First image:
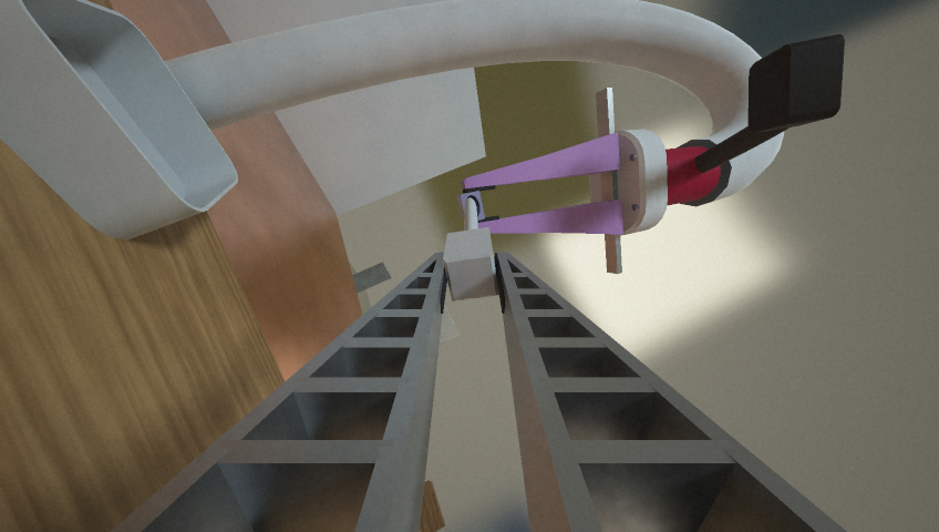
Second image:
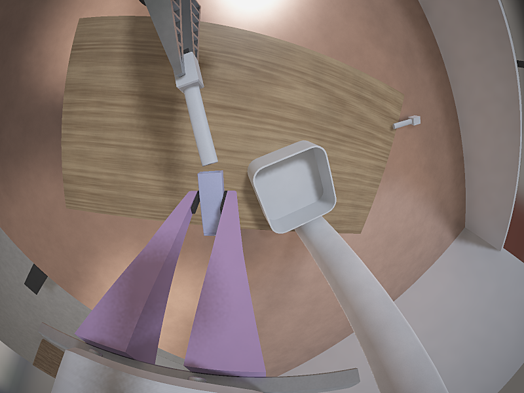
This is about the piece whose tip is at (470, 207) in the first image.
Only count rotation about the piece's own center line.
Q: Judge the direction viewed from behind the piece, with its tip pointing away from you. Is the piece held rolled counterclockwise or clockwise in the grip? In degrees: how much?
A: counterclockwise, 9°
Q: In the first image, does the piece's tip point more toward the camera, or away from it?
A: away
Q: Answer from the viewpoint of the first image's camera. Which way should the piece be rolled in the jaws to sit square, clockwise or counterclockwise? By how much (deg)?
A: clockwise, 9°
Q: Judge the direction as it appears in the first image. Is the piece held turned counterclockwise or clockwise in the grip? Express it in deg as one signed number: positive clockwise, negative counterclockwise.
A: -9
